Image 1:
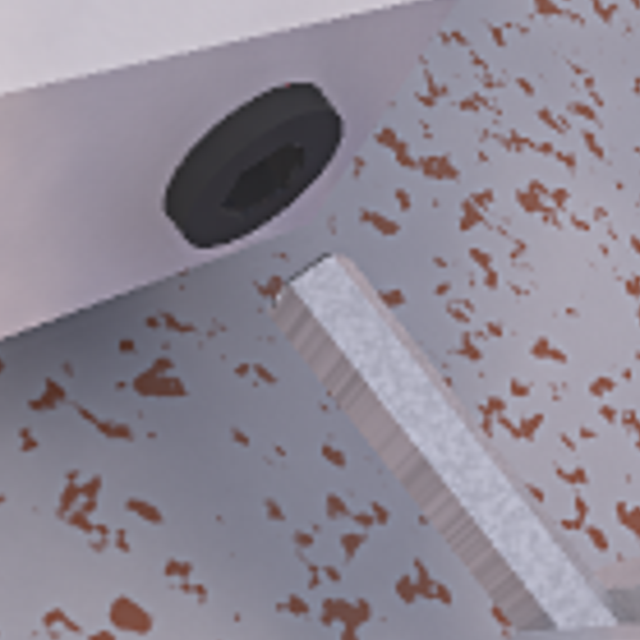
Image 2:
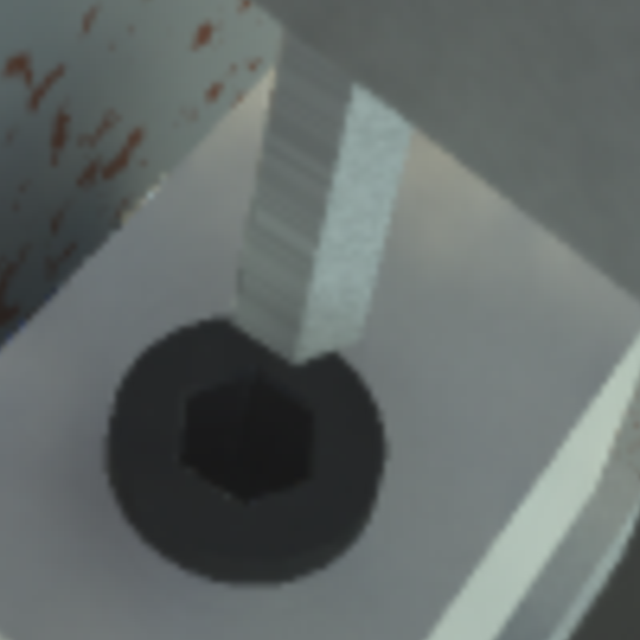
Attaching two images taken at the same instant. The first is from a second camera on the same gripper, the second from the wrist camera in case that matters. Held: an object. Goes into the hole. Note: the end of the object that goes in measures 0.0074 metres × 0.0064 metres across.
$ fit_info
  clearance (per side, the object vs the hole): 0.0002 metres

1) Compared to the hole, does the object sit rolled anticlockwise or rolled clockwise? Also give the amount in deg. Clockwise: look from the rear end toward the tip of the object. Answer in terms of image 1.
0°
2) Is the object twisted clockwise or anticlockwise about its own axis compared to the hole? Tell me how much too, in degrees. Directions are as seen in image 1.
0°
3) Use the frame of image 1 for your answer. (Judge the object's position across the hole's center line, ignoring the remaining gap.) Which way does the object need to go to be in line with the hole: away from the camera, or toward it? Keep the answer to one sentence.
It needs to go away from the camera.
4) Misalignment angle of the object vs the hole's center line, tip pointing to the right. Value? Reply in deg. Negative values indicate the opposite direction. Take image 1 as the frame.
-1
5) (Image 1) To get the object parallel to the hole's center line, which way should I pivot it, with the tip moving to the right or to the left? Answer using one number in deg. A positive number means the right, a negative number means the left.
1
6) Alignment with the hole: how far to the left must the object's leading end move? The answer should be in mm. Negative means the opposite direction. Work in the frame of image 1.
-2.0
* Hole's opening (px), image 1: (265, 181)
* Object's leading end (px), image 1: (305, 281)
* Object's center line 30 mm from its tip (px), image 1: (559, 606)
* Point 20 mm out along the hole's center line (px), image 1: (430, 399)
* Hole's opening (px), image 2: (248, 433)
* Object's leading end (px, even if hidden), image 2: (297, 306)
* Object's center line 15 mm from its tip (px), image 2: (337, 119)
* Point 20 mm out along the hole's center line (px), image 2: (300, 194)
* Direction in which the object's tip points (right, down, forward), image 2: [-0.10, 0.74, 0.66]
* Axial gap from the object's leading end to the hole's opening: 8.0 mm
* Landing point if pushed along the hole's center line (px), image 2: (277, 396)
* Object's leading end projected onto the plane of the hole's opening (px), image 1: (237, 191)
